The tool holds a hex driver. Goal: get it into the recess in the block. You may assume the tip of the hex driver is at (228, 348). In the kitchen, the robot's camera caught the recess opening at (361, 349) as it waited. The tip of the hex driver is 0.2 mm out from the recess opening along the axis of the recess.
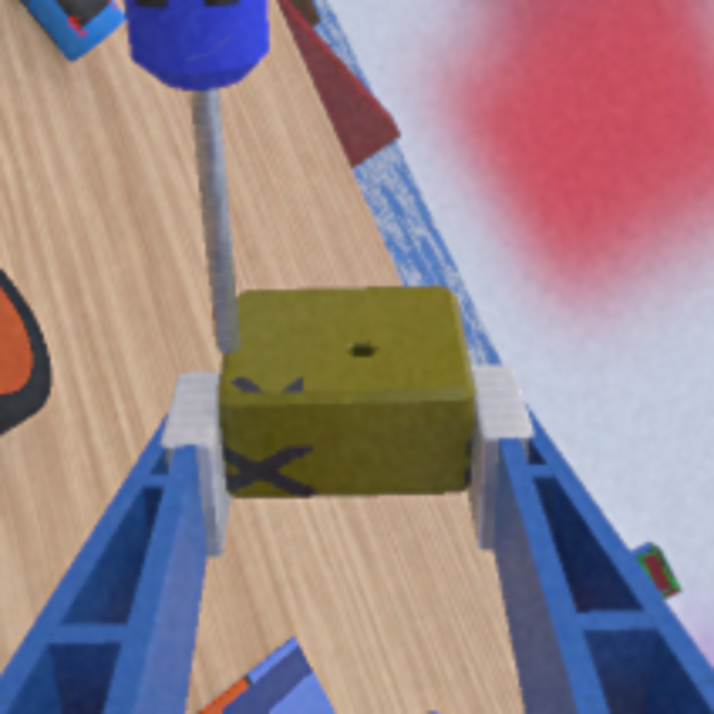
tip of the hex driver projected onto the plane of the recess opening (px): (228, 349)
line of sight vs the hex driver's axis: 58°
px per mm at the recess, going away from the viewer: 3.9
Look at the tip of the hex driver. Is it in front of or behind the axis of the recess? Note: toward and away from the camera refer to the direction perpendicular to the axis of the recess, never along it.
behind
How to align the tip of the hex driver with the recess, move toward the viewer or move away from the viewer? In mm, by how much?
toward, 1.7 mm
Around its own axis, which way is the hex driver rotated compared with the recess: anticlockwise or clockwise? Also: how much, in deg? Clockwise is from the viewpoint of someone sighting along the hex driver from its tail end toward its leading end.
Can't tell exactly from this view: probably between 35° clockwise and 24° anticlockwise. I'd look again from closer, or from another side.
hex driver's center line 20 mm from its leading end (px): (215, 210)
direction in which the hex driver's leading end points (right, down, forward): [0.02, 0.84, 0.55]
